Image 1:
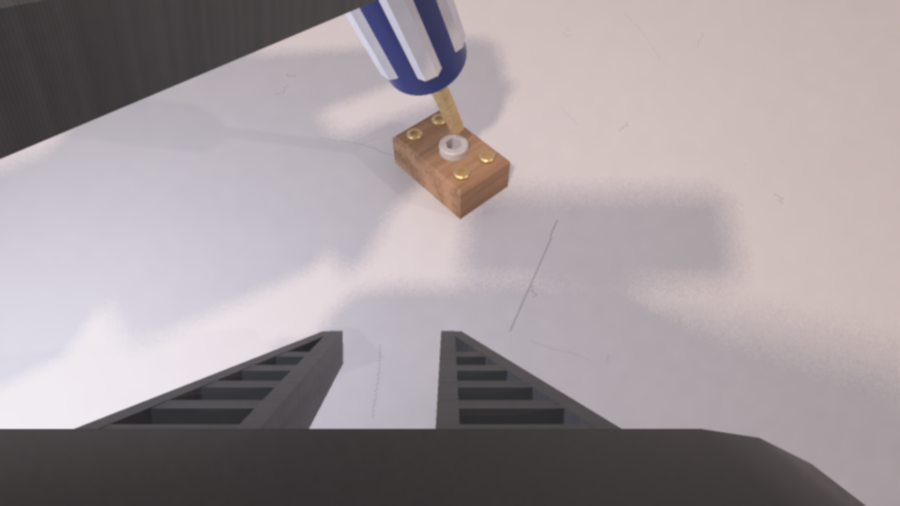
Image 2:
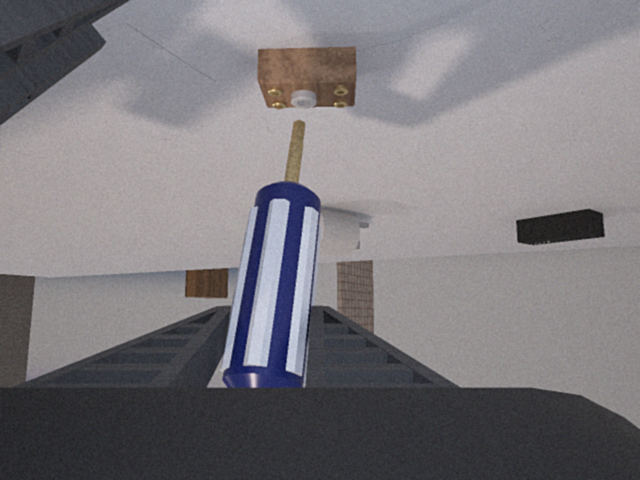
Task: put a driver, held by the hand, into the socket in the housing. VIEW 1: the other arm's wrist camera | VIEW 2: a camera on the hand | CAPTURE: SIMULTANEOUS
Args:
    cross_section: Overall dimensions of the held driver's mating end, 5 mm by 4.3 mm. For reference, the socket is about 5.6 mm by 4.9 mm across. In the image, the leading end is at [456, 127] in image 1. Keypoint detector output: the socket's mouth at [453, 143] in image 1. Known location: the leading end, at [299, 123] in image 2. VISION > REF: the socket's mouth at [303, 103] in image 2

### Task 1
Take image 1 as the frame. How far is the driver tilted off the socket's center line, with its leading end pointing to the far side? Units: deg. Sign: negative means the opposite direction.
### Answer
18
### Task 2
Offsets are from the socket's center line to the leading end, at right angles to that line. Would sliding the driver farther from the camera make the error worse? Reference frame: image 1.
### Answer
No
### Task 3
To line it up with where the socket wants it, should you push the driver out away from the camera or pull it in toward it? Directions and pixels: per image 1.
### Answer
Push out
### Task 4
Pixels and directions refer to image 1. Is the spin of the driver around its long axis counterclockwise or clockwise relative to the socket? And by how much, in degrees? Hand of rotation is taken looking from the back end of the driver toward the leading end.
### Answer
3 degrees clockwise
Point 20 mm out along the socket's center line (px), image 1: [453, 94]
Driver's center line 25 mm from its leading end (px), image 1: [435, 81]
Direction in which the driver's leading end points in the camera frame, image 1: [0.24, 0.30, 0.92]
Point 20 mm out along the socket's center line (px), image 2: [303, 155]
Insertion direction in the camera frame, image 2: [0.00, -0.99, 0.15]
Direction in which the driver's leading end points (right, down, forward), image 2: [0.08, -0.86, 0.50]
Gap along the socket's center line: 7.9 mm
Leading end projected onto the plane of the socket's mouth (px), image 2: [299, 103]
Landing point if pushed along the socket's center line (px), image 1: [456, 146]
